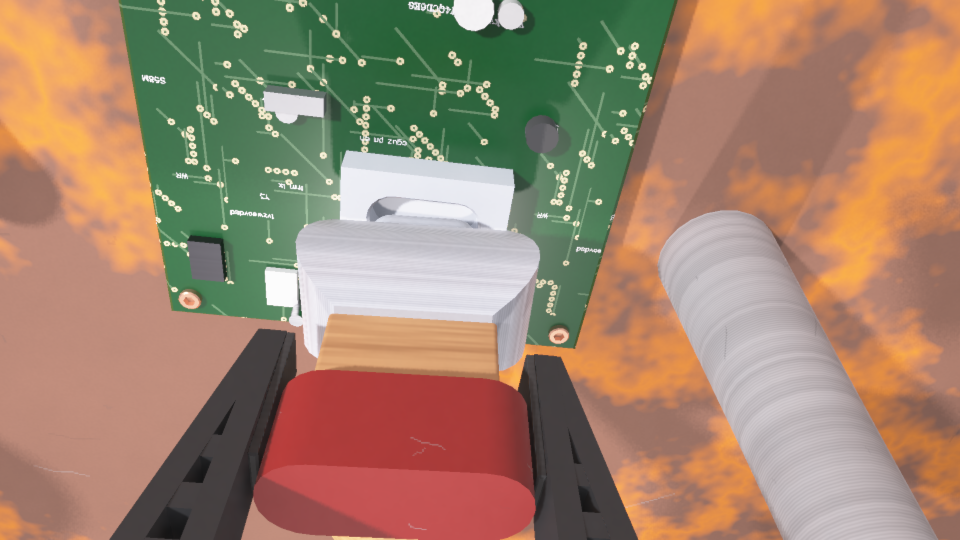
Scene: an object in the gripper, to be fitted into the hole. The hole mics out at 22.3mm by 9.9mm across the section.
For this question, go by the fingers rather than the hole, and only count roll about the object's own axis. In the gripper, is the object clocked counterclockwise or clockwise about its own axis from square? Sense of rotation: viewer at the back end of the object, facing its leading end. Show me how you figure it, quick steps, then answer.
Across its leading end, its midline runs from [372, 232] to [474, 238]
Square in the fingers, that would run from [372, 230] to [474, 240]
So it's rolled about 3° counterclockwise
=> counterclockwise
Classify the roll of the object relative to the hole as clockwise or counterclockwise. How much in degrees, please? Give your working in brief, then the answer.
Across its leading end, its midline runs from [372, 232] to [474, 238]
Matched to the hole, that would run from [372, 230] to [474, 240]
So it's rolled about 3° counterclockwise
=> 3° counterclockwise
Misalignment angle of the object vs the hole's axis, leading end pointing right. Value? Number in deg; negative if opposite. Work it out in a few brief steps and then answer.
Leading end at [423, 235]
50 mm back along its center line: [403, 434]
If it were straight, that would be at [403, 433]
The difference has a component of 0.0 px right
At about 7.22 px/mm, that's 0.0 / 7.22 = 0.0 mm
Its back end leans asin(0.0 / 50) = 0° that way
=> 0
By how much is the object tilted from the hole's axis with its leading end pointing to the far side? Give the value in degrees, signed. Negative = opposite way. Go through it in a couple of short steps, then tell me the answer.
Leading end at [423, 235]
50 mm back along its center line: [403, 434]
If it were straight, that would be at [403, 433]
The difference has a component of 1.2 px to the far side
At about 4.78 px/mm, that's 1.2 / 4.78 = 0.3 mm
Its back end leans asin(0.3 / 50) = 0° that way
=> 0
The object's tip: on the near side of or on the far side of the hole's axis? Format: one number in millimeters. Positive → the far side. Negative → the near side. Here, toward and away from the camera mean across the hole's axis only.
0.1
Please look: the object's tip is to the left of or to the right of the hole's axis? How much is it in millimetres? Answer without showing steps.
0.2 mm right
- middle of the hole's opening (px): [423, 223]
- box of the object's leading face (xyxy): [372, 214, 474, 255]
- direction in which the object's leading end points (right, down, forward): [0.00, -0.59, 0.80]
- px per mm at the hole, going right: 4.9
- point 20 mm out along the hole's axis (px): [417, 282]
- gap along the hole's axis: 4.4 mm
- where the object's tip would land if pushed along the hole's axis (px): [424, 223]
